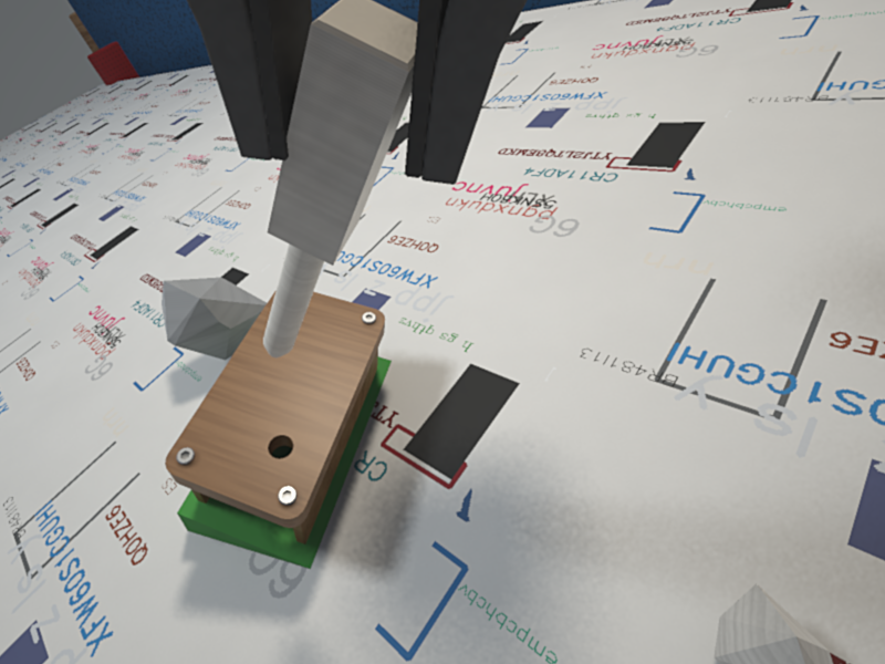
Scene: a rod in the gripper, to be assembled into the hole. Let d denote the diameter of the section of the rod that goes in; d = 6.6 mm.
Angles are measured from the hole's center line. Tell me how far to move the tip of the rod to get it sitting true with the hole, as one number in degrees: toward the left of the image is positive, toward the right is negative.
-14°

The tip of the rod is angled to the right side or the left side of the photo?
It is angled to the left side.

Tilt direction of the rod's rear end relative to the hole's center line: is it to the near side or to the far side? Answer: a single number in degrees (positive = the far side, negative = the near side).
-10

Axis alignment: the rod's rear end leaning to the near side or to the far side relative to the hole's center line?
Near side
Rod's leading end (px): x=275, y=350
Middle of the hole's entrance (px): x=280, y=446
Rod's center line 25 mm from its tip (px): x=297, y=282
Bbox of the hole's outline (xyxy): [267, 434, 293, 459]
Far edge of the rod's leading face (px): x=274, y=344
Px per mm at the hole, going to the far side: 3.3
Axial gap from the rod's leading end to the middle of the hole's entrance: 45.2 mm
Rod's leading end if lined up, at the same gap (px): x=257, y=353
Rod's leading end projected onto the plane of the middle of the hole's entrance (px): x=294, y=444
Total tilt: 17°
